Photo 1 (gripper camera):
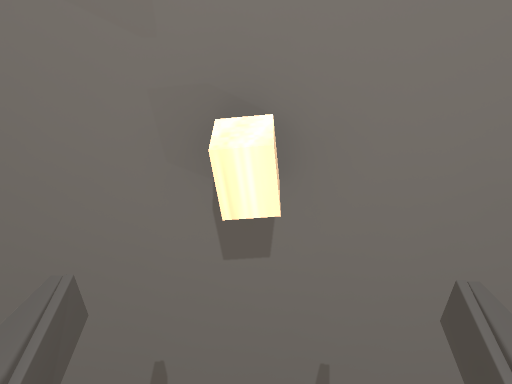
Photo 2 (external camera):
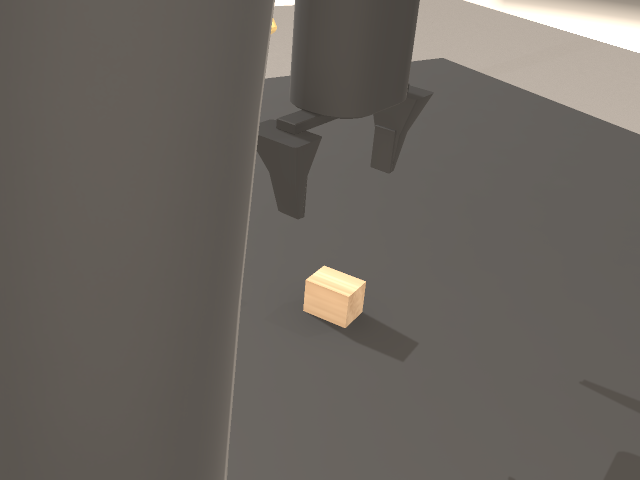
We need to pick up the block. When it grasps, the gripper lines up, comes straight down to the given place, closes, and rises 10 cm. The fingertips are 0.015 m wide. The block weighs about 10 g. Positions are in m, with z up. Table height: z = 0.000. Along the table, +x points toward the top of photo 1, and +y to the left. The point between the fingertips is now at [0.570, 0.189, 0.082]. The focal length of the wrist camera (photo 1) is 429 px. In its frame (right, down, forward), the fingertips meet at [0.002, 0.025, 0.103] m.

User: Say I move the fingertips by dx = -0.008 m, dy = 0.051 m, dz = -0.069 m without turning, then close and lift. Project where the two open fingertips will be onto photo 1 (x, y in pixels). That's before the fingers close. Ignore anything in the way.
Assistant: [18, 166] and [245, 168]

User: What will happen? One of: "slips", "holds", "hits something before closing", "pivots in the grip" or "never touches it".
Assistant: hits something before closing
